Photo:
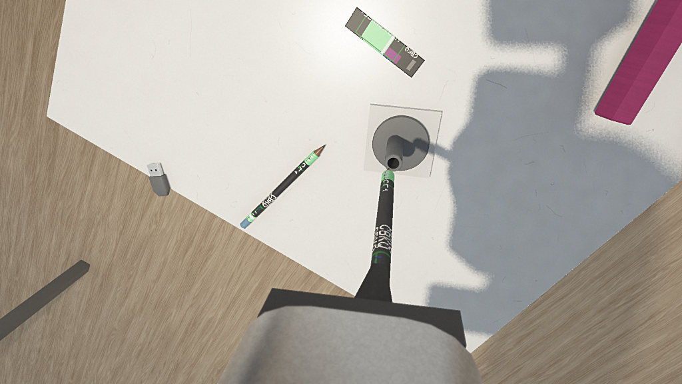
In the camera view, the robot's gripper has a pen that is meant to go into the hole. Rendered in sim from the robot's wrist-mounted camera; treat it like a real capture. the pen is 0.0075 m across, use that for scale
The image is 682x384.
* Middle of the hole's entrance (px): [393, 163]
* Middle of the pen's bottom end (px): [388, 168]
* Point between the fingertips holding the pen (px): [377, 288]
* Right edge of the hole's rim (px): [399, 163]
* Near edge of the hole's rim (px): [393, 157]
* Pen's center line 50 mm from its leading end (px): [385, 207]
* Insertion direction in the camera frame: [0.16, -0.43, 0.89]
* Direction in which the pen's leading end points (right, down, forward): [0.15, -0.44, 0.88]
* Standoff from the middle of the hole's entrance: 36.9 mm
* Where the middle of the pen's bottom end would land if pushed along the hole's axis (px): [390, 149]
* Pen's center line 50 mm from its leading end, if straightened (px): [384, 205]
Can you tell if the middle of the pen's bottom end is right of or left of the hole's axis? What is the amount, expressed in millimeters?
Left, 2.6 mm
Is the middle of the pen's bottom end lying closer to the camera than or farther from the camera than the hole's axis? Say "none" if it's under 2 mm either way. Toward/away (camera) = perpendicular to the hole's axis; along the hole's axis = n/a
Closer
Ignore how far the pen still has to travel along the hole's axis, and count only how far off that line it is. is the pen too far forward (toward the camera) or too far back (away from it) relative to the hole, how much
too far forward, 10.2 mm
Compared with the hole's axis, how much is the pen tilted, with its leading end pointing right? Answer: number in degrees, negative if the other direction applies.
-1
